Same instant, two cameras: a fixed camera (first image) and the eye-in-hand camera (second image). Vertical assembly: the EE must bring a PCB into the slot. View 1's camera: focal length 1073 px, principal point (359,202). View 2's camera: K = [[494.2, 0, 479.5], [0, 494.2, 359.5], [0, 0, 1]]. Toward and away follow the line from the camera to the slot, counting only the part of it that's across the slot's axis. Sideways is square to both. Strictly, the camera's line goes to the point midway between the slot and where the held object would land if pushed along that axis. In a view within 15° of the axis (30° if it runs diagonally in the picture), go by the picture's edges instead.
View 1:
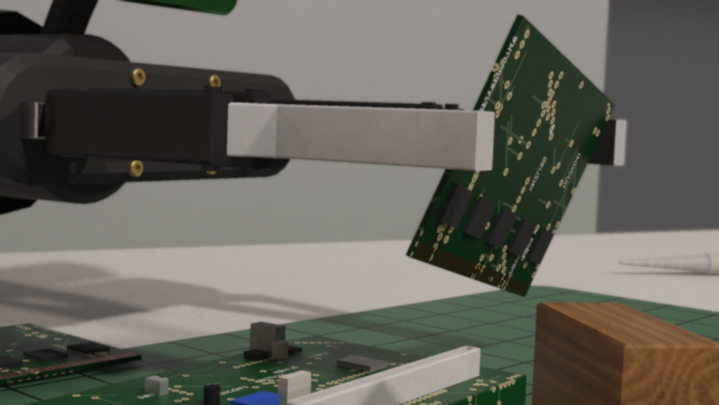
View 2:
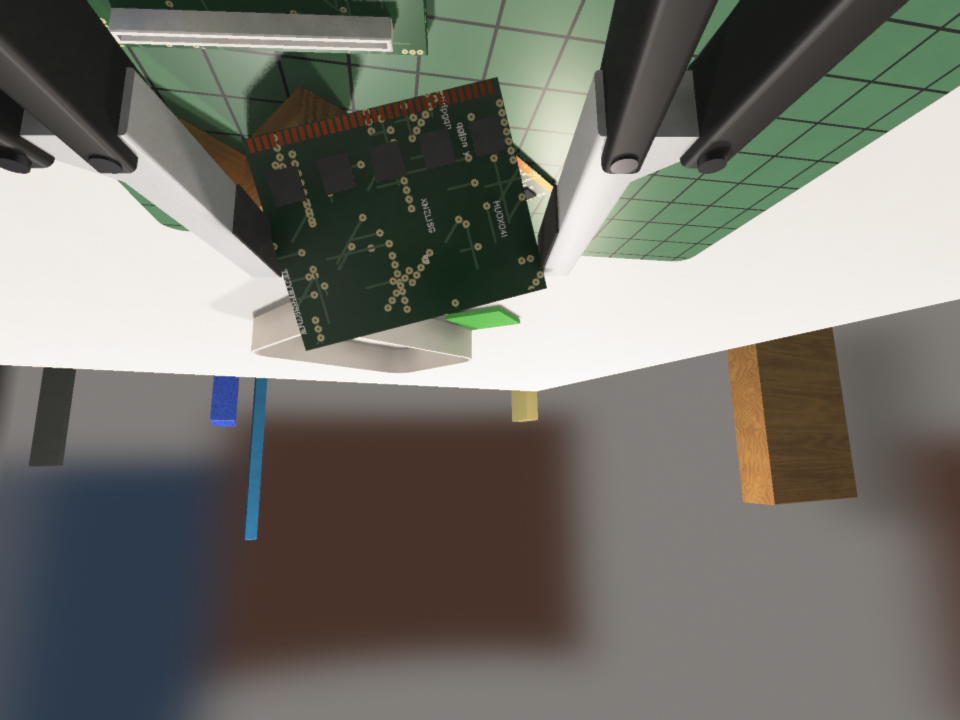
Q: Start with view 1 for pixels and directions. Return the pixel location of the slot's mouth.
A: (394,371)
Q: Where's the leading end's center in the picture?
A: (471,278)
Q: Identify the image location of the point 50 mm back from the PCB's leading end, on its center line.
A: (557,95)
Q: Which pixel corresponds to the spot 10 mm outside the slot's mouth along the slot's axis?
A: (396,327)
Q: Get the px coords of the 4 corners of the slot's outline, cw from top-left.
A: (298,399), (465,347), (472,348), (305,401)
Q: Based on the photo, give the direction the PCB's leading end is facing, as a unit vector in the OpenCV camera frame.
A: [-0.42, 0.91, 0.03]
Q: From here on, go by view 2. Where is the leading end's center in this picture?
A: (370,108)
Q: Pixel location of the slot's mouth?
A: (254,41)
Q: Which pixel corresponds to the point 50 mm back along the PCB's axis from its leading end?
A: (419,289)
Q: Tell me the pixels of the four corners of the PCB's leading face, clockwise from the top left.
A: (246,138), (492,77), (492,80), (248,140)
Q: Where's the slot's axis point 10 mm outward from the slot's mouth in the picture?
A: (252,74)
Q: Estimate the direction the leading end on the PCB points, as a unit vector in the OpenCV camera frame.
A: [-0.25, -0.96, -0.13]
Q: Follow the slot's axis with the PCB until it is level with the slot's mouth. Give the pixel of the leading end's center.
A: (372,50)
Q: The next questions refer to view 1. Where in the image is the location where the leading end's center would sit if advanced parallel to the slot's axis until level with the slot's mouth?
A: (468,351)
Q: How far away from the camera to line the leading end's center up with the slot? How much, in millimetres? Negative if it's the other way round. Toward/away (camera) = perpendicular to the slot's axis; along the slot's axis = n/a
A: -26
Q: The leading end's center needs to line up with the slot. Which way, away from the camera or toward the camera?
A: Toward
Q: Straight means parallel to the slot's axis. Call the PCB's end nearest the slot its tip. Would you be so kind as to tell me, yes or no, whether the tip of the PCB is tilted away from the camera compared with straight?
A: No
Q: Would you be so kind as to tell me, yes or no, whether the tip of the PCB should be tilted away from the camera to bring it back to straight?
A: Yes
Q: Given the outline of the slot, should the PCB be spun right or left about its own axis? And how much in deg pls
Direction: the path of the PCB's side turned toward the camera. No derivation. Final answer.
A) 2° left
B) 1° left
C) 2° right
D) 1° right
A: A
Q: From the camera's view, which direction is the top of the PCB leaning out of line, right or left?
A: Right
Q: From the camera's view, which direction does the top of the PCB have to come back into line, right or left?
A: Left
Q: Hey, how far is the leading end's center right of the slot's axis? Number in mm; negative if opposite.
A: 17
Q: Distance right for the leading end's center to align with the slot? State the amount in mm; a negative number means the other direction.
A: -17
